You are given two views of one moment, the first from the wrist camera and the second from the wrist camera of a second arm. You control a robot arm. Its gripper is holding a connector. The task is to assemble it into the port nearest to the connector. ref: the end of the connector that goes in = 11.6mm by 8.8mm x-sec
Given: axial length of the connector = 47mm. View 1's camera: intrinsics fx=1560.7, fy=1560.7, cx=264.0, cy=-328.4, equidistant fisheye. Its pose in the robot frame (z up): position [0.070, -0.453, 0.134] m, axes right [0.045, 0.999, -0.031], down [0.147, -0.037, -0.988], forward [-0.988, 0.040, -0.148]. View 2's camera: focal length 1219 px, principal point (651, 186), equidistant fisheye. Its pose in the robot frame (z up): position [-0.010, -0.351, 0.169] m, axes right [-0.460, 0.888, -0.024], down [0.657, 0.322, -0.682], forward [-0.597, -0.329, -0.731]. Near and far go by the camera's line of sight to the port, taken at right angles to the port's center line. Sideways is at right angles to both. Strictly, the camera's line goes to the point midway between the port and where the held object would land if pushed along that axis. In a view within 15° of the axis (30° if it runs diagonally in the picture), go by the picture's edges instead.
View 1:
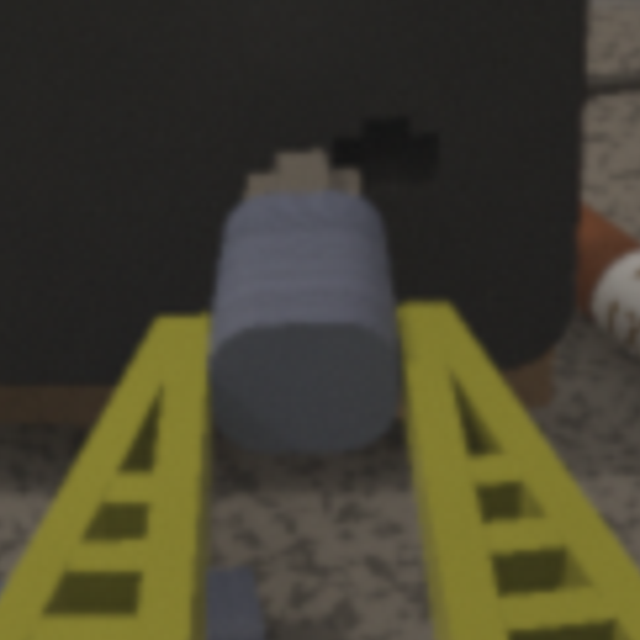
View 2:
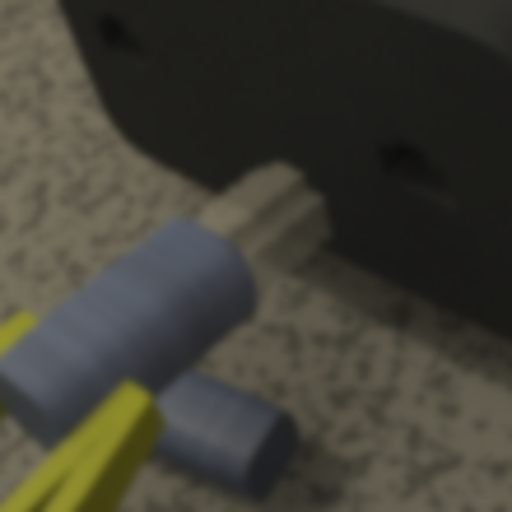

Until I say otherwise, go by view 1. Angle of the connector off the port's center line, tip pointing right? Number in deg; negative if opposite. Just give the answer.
1
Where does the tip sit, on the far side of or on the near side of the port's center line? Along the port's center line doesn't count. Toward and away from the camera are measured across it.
Near side
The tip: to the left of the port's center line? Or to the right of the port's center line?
Left
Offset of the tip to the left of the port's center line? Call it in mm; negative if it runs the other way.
9.5
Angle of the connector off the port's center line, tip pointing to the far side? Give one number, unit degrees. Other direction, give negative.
9
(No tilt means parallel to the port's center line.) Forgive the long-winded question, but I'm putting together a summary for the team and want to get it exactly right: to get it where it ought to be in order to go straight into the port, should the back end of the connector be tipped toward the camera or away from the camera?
Away
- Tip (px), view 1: (304, 199)
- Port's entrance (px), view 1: (386, 162)
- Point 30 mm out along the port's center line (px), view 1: (409, 295)
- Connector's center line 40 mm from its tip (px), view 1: (304, 353)
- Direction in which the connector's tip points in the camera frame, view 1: [0.03, 0.00, 1.00]
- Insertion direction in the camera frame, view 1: [0.00, -0.15, 0.99]
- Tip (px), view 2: (296, 200)
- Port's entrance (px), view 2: (414, 175)
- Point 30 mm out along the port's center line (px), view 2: (273, 330)
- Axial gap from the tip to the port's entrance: 13.0 mm
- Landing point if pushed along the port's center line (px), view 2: (356, 138)
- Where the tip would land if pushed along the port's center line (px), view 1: (301, 147)
